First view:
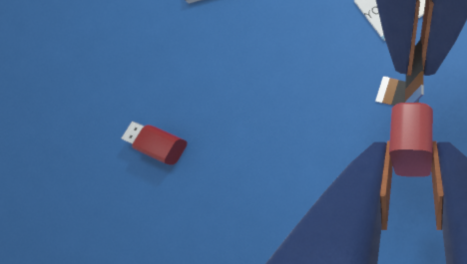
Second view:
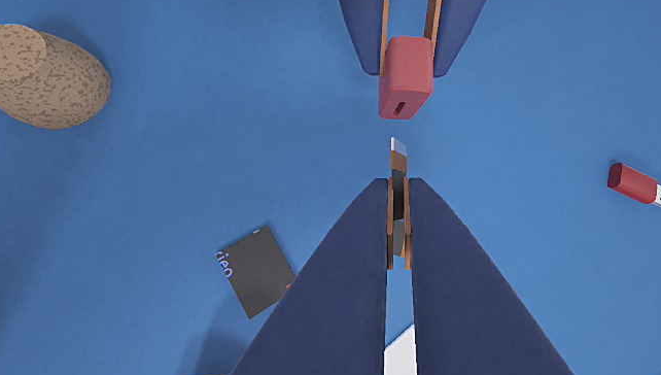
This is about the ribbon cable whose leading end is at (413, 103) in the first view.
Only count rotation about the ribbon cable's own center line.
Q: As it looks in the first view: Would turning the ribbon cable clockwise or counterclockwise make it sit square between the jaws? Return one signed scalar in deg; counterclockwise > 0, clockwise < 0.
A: 15
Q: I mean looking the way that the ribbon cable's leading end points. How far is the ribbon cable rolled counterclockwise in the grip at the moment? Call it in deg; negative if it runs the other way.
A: 15
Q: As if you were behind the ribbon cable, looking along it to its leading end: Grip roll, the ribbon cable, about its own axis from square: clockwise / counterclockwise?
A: counterclockwise
